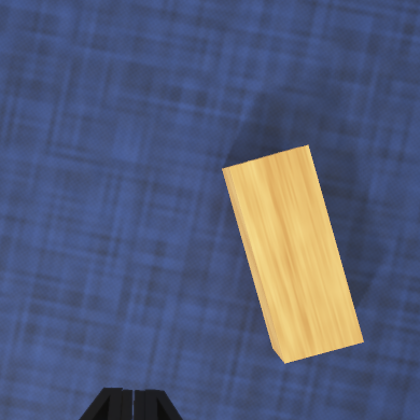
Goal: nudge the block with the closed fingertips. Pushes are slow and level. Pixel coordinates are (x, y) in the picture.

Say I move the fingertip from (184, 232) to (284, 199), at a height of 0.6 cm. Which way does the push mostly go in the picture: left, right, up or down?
right

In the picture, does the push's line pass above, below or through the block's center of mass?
Above it

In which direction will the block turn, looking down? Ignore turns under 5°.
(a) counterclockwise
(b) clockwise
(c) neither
b
